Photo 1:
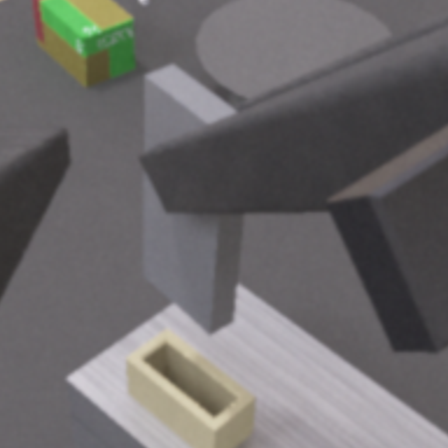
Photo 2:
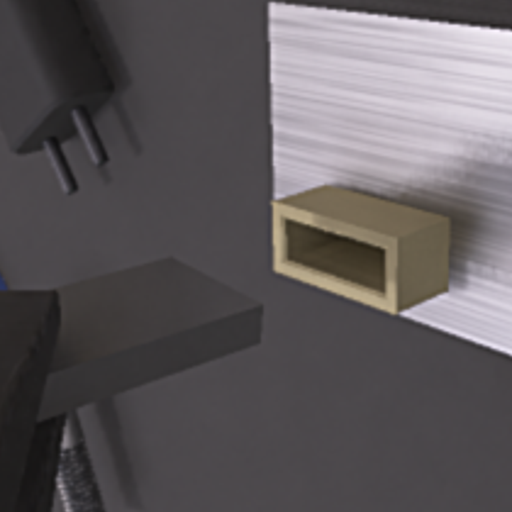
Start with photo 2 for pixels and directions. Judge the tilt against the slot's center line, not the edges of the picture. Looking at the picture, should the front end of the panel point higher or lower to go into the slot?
higher
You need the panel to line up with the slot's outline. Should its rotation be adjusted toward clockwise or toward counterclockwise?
It should be adjusted toward counterclockwise.
